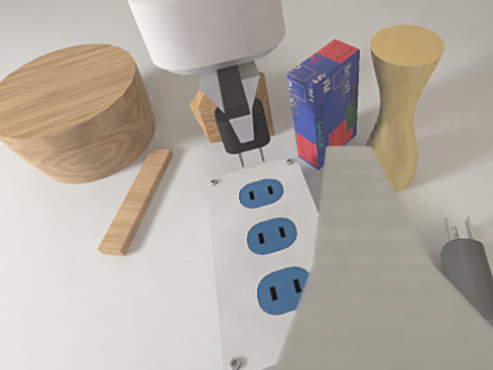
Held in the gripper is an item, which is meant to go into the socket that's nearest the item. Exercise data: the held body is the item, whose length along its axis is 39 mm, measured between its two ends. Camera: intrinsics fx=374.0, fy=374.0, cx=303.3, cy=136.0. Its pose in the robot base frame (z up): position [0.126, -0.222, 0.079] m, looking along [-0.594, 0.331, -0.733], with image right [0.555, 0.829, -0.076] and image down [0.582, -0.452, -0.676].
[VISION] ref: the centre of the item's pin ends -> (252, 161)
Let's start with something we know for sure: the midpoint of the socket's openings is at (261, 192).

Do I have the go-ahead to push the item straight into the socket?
Yes. It's lined up and straight, so push it straight in.

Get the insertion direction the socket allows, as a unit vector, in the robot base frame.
[0.14, -0.04, -0.99]

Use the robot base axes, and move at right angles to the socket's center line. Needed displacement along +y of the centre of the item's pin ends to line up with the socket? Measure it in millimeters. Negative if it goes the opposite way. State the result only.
-0.3
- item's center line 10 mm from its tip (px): (249, 149)
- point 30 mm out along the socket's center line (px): (252, 159)
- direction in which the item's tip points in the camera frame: [0.12, 0.77, 0.63]
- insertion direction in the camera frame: [0.12, 0.77, 0.63]
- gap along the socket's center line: 28.5 mm
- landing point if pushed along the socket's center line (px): (261, 192)
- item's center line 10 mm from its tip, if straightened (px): (249, 149)
